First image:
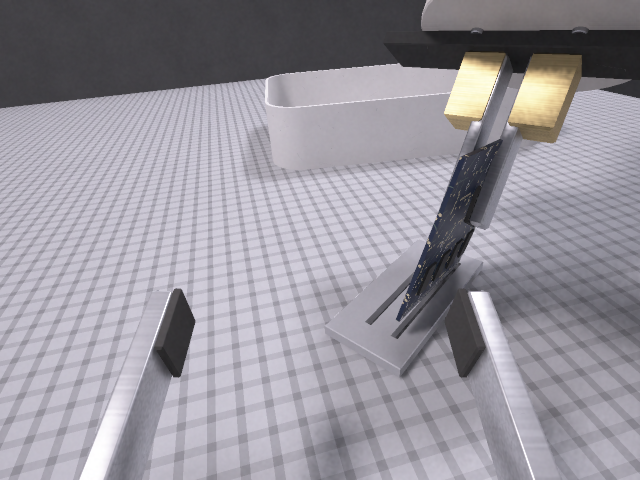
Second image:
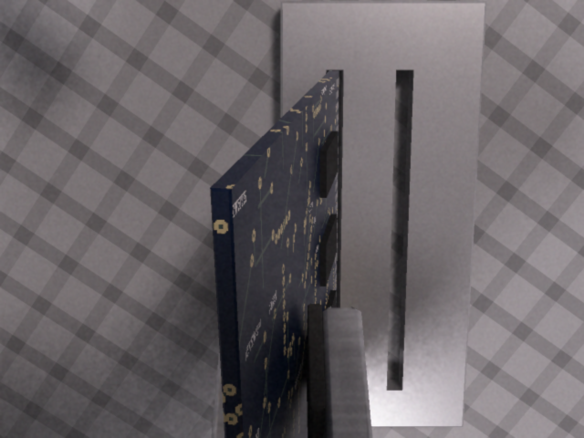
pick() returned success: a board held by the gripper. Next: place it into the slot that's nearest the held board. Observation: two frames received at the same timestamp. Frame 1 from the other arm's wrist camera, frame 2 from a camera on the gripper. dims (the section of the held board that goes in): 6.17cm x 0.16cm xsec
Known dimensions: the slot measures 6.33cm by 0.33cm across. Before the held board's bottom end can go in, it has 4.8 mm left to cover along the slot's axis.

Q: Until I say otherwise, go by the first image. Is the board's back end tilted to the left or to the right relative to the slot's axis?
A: right

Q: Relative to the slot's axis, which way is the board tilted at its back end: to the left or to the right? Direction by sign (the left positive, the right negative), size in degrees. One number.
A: -13

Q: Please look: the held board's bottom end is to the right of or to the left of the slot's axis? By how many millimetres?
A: 0.0 mm

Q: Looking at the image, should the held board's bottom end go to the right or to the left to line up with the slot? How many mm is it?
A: 0.0 mm

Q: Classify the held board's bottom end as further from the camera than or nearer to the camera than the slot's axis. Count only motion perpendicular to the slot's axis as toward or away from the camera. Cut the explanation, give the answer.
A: nearer

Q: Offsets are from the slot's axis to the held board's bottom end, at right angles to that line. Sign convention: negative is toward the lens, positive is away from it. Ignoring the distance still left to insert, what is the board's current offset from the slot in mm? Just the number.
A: -0.8
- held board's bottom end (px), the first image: (430, 288)
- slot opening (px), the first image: (429, 295)
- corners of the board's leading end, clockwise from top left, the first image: (396, 318), (454, 263), (457, 265), (400, 321)
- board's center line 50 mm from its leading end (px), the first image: (473, 190)
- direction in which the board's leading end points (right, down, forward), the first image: [-0.17, 0.82, 0.54]
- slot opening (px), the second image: (332, 237)
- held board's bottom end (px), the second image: (332, 239)
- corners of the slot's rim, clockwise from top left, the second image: (326, 69), (343, 69), (338, 390), (322, 390)
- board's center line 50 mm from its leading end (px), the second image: (280, 398)
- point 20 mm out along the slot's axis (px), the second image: (340, 264)
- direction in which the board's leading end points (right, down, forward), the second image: [0.18, -0.33, 0.93]
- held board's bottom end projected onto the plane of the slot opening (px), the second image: (331, 234)
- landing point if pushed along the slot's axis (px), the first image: (429, 296)

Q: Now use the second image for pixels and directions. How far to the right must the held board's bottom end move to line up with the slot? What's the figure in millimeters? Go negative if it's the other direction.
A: 0.3

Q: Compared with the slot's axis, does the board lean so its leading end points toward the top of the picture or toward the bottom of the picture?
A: up

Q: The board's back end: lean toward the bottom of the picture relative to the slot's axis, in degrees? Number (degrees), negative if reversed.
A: 9
